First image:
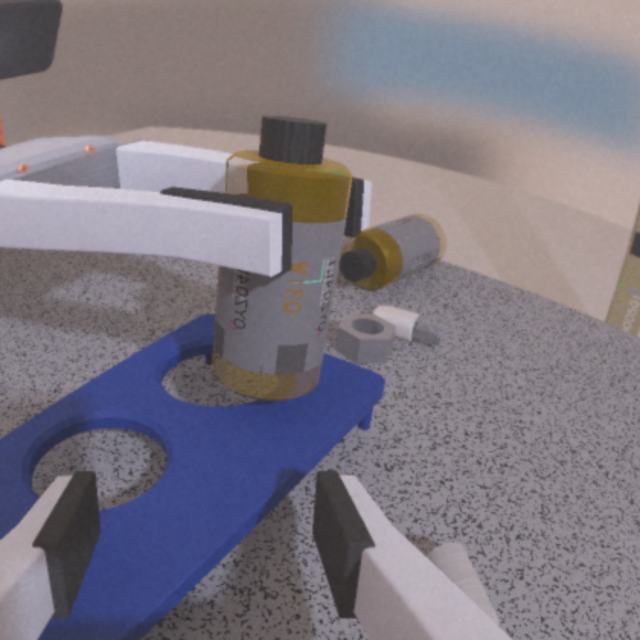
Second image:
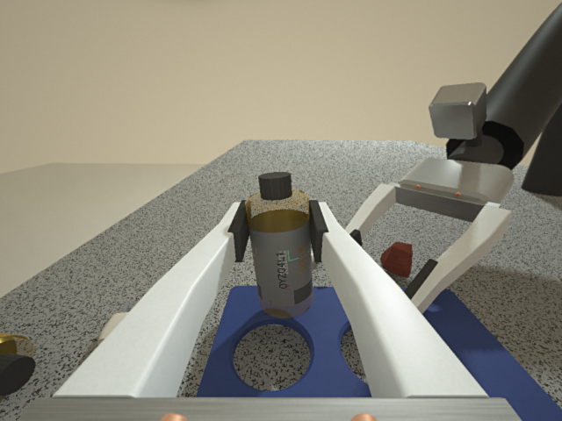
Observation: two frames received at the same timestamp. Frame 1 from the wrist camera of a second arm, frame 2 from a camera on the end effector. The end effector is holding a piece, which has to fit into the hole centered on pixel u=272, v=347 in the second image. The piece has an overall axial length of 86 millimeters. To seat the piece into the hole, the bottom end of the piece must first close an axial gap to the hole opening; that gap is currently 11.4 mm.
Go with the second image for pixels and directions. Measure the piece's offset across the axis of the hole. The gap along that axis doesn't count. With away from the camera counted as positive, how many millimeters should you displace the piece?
-26.4 mm

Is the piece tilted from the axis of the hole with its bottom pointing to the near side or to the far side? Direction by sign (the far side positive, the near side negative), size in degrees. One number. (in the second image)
-2

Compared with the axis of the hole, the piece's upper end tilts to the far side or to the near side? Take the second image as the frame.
far side
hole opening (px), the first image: [220, 368]
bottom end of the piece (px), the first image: [265, 375]
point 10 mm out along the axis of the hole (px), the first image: [219, 346]
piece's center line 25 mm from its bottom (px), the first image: [273, 308]
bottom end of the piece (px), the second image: [286, 300]
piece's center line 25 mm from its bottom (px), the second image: [283, 268]
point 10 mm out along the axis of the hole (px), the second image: [271, 335]
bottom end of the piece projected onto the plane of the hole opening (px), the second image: [286, 313]
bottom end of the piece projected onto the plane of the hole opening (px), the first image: [264, 402]

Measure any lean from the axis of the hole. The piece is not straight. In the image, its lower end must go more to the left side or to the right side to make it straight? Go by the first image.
right

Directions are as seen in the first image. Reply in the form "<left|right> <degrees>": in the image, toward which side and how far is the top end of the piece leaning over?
right 5

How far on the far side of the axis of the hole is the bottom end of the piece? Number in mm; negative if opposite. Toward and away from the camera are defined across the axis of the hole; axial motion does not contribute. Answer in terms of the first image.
-22.7

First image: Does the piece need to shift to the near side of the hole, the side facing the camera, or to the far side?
far
